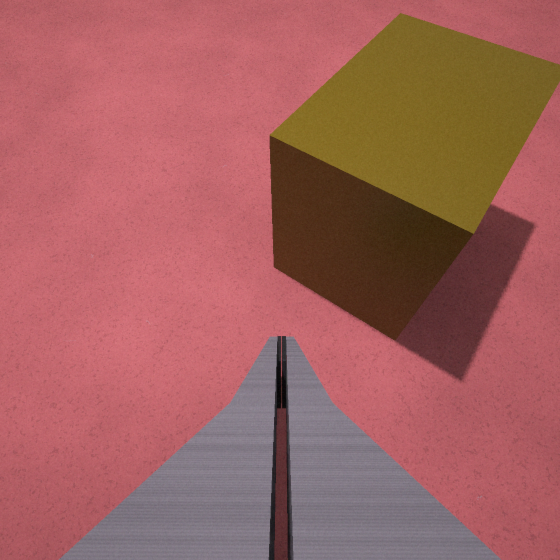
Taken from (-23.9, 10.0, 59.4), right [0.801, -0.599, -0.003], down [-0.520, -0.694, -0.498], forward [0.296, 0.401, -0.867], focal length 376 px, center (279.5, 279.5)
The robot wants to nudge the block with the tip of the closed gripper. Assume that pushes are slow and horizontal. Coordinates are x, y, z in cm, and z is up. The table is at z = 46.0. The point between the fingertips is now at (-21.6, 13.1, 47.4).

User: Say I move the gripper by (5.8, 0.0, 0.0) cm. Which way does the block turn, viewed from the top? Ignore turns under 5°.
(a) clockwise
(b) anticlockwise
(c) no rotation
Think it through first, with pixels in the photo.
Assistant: The push goes from (281, 358) to (404, 267).
In the photo, it goes mostly right.
The center of mass is at (397, 182). Projected to the push's height, it's at (384, 217).
The push's line passes below the center of mass.
Pushing right, below the center of mass, turns it counterclockwise.
Answer: b

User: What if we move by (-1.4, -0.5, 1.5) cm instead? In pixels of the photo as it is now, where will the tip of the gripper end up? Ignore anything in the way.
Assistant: (252, 382)

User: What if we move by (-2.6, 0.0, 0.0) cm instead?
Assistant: (213, 407)
